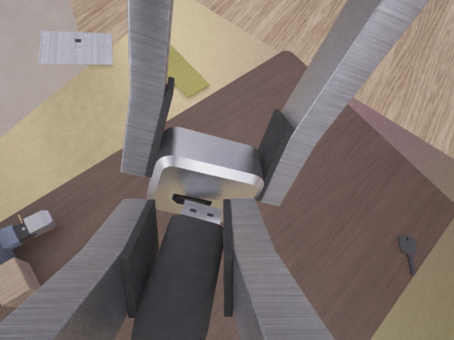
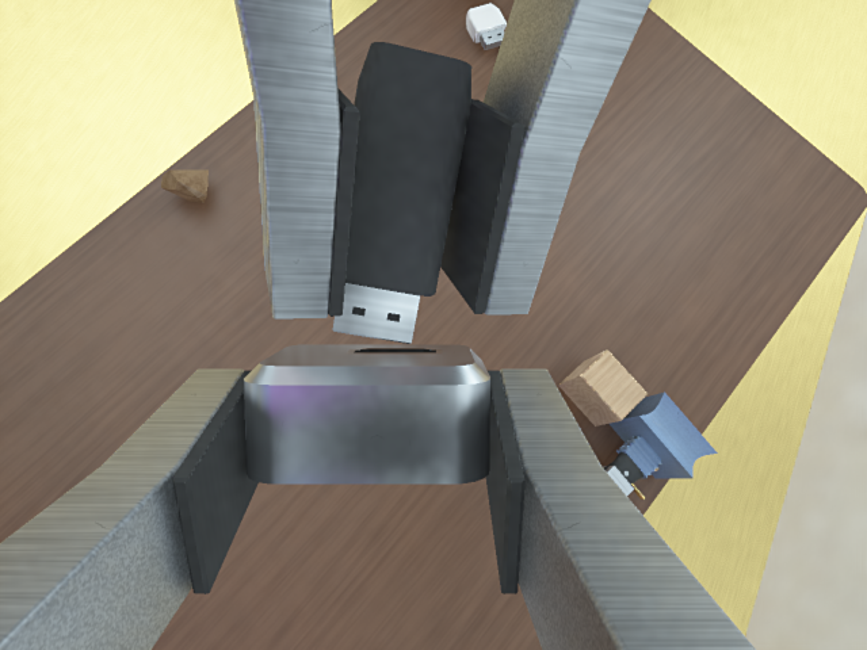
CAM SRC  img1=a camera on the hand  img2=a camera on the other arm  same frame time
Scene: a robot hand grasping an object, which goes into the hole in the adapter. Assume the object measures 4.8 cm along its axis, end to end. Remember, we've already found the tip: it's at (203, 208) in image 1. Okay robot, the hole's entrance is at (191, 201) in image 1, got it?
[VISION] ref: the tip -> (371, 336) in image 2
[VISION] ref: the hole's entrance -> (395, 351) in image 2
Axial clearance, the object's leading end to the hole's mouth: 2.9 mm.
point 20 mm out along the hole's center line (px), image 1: (188, 249)
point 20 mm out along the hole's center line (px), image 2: (394, 240)
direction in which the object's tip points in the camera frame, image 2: [-0.18, 0.98, 0.12]
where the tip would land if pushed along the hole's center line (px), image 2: (372, 352)
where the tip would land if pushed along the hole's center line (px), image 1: (203, 201)
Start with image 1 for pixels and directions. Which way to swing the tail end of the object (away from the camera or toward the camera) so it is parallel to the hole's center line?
away
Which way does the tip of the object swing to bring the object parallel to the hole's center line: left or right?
left
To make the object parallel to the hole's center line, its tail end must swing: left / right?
right
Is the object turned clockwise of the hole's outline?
No.
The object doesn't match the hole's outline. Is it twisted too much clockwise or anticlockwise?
anticlockwise
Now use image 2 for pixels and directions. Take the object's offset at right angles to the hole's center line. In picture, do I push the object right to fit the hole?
Yes
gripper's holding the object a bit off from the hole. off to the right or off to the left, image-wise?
to the left
